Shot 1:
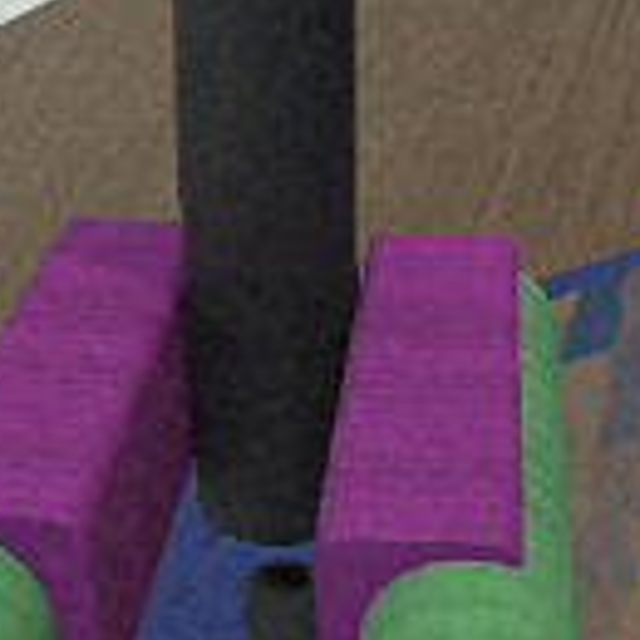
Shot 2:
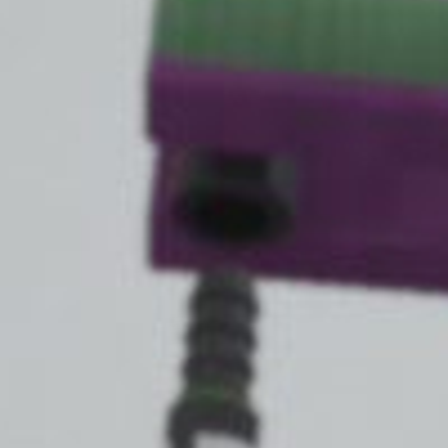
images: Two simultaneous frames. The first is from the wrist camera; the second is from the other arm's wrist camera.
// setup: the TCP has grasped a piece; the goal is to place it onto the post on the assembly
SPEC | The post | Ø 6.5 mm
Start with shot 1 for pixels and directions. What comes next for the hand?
It's lined up and straight, so slide it straight on.

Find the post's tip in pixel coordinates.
(285, 579)

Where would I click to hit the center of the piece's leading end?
(280, 502)

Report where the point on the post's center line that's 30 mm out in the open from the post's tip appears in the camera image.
(269, 169)

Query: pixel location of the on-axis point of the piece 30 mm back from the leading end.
(264, 69)

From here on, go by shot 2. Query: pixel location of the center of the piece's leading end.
(231, 218)

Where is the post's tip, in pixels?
(225, 281)

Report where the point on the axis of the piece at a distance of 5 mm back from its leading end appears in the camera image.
(236, 171)

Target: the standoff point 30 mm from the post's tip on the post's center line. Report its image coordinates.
(252, 12)

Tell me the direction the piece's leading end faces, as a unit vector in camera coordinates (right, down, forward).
[-0.03, 0.87, -0.48]

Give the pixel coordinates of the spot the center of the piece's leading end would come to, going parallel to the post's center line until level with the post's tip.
(225, 280)

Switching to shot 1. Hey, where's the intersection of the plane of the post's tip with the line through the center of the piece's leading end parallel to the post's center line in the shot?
(284, 579)
